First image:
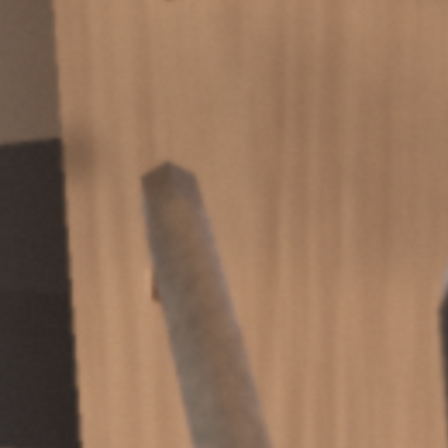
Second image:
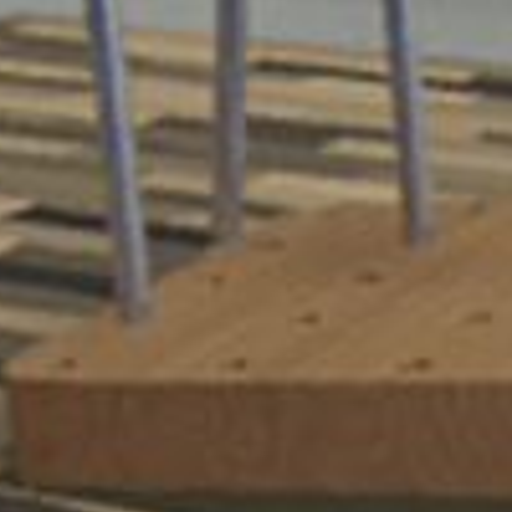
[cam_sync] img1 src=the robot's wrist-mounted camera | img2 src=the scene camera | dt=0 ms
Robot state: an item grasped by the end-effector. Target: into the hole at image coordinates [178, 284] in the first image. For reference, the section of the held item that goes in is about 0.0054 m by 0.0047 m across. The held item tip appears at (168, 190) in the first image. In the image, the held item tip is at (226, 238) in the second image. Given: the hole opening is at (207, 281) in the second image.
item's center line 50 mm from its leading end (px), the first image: (227, 424)
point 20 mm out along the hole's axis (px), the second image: (194, 161)
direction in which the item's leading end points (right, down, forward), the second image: [0.00, 0.96, 0.28]
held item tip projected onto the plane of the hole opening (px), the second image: (229, 267)
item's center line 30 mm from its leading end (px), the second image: (230, 61)

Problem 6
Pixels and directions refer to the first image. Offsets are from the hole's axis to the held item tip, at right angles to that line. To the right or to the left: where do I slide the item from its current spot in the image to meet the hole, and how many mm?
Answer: To the right, 2 mm

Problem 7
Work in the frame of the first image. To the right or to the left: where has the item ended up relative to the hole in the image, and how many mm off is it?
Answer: To the left, 2 mm

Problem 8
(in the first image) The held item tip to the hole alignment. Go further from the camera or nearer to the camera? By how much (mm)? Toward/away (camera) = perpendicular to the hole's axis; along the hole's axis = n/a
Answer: further, 10 mm
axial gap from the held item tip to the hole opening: 5 mm

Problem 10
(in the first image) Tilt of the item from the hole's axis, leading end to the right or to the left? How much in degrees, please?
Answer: left, 8°

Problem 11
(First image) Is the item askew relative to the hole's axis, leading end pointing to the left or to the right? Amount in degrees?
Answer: left, 8°
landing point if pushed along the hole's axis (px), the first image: (171, 171)
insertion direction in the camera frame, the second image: [0.12, 0.97, 0.22]
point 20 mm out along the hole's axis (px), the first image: (167, 370)

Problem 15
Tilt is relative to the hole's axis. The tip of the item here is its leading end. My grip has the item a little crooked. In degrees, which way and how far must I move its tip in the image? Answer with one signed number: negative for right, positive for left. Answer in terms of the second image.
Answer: -7°

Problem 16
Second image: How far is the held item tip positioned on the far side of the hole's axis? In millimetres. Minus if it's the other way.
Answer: 9

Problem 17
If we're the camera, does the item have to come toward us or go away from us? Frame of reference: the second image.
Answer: toward us
